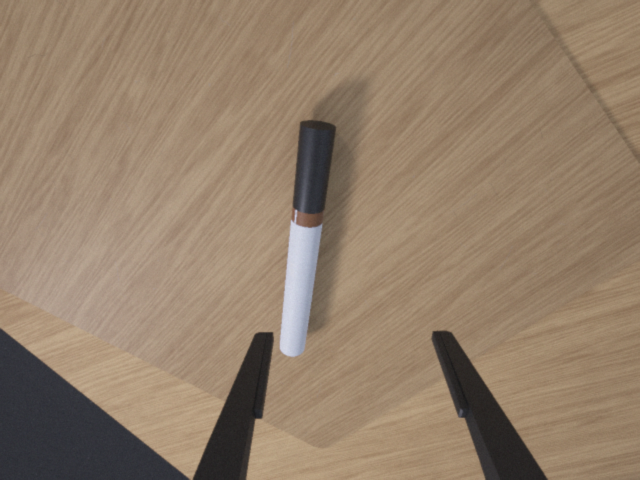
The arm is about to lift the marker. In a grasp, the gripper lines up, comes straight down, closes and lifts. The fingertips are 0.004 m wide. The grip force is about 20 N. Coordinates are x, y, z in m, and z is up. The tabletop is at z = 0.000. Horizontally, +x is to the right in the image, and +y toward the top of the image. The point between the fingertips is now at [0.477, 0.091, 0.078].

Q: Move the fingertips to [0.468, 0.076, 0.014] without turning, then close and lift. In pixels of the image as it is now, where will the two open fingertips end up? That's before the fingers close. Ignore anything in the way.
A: [272, 264] and [378, 263]

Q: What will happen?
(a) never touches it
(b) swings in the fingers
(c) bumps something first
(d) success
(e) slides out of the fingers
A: e
